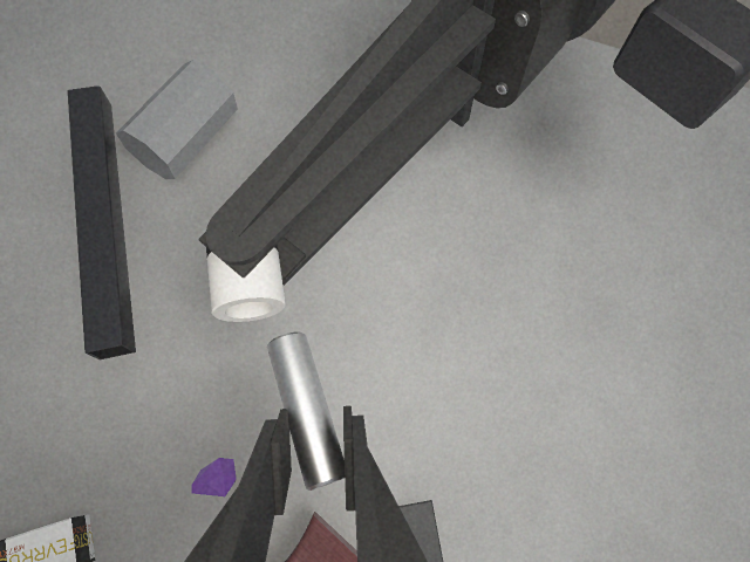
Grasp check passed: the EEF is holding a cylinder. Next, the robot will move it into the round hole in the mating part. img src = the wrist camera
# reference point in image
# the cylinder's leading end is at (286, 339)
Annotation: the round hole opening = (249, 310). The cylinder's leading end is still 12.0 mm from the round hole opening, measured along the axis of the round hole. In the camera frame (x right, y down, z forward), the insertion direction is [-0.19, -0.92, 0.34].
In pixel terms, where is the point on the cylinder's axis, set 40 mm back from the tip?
(326, 477)

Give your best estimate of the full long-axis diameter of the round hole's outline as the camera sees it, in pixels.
48 px

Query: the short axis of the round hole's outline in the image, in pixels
15 px

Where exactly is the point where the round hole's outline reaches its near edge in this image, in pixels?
(247, 302)

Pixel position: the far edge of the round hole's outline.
(250, 317)

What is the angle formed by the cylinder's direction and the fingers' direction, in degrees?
60 degrees

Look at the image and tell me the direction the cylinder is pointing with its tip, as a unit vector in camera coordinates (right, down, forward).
[-0.33, -0.88, 0.34]

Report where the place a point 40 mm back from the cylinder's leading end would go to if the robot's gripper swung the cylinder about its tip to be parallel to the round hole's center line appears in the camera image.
(305, 483)

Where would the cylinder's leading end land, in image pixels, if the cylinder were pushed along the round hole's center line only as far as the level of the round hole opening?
(280, 300)

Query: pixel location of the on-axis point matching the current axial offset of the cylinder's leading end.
(253, 348)

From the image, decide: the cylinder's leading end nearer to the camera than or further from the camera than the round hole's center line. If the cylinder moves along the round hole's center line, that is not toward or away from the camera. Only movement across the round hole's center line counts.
Nearer

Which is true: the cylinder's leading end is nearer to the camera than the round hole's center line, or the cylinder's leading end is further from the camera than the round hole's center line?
Nearer

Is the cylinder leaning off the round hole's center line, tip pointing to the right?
No

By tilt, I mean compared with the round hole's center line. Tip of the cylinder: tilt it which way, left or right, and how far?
8° to the right
